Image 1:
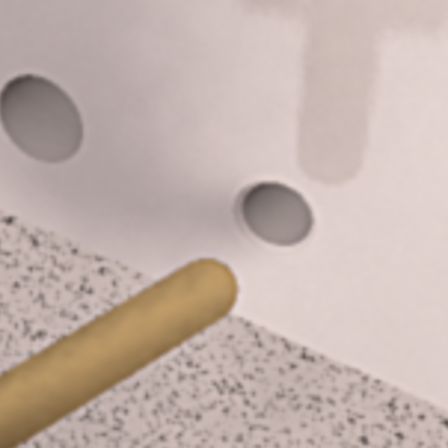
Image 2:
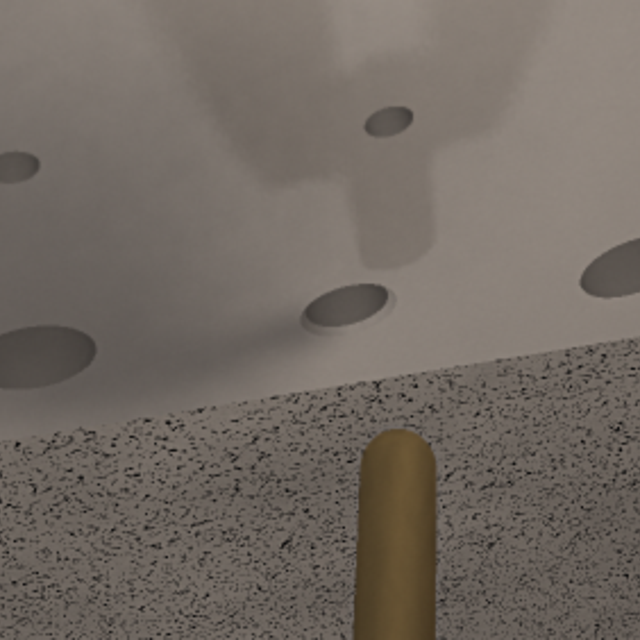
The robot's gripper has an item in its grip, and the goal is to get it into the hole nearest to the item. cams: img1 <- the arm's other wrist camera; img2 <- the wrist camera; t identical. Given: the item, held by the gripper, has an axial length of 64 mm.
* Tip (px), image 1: (225, 278)
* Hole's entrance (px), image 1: (274, 218)
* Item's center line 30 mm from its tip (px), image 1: (35, 394)
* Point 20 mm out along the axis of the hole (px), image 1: (199, 316)
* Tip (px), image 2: (399, 434)
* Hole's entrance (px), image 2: (348, 310)
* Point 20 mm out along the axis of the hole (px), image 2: (394, 483)
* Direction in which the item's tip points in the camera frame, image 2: [0.03, -0.74, 0.67]
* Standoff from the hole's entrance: 16.6 mm
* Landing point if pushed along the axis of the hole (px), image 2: (360, 291)
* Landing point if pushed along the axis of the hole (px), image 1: (287, 197)
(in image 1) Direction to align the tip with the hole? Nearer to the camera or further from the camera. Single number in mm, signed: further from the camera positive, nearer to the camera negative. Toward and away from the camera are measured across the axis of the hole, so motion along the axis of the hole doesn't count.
3.8
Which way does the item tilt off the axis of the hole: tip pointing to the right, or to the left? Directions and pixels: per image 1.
Right
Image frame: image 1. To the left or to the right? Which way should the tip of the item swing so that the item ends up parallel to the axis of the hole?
Left
